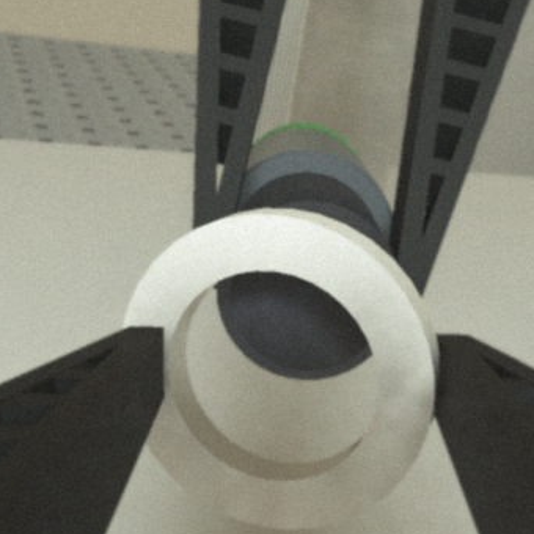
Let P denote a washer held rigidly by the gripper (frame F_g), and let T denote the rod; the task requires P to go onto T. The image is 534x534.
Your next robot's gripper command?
Tilt the washer's back end 17 degrees right, pivoting on its leading end. Shift the washer 3.4 mm right and 5.5 mm to the near side. Then slide it straight on.
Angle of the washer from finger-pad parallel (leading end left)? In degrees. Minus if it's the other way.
-16
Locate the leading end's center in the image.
(283, 365)
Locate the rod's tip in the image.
(309, 296)
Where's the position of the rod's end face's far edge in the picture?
(310, 371)
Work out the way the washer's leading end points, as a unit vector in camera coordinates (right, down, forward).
[0.27, -0.26, 0.93]
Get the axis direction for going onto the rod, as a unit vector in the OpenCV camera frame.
[-0.02, -0.28, 0.96]
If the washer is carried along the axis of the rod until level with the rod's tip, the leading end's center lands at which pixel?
(284, 336)
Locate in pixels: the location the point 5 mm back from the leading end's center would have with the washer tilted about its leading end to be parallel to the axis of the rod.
(283, 378)
